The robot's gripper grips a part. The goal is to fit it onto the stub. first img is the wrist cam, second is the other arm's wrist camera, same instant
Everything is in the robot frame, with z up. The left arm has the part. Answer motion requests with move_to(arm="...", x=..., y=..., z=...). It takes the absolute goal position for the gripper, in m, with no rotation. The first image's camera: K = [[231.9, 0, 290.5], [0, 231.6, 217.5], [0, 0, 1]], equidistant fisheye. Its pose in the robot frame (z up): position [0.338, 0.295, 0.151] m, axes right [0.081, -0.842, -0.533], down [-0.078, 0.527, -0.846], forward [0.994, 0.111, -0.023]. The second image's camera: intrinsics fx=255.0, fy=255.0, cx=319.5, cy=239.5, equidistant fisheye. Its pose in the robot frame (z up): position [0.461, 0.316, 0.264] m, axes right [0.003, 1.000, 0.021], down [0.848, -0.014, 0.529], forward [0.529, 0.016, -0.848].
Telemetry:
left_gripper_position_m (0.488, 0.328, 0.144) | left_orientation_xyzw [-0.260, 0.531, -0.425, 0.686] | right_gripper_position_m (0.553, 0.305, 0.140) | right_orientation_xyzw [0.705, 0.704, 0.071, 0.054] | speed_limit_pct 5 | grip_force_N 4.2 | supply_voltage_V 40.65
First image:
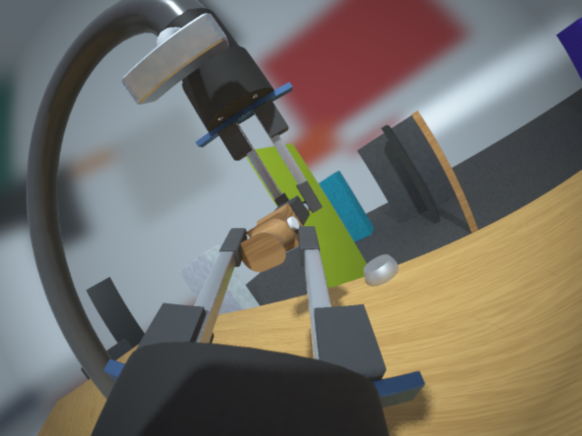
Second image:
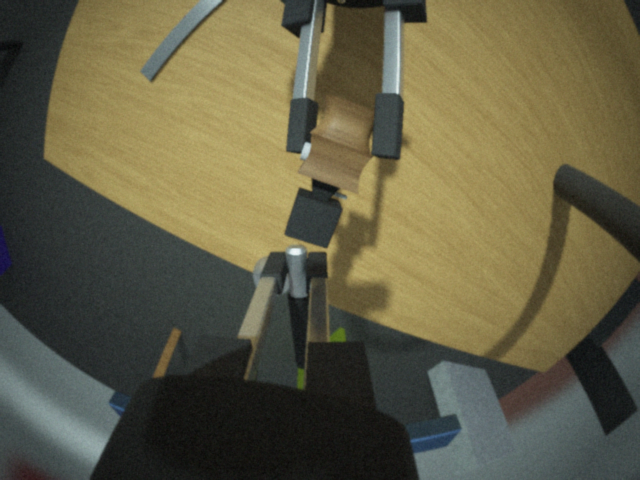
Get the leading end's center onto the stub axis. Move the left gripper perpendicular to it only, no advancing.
move_to(arm="left", x=0.488, y=0.322, z=0.141)

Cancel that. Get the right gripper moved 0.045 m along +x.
move_to(arm="right", x=0.598, y=0.305, z=0.140)
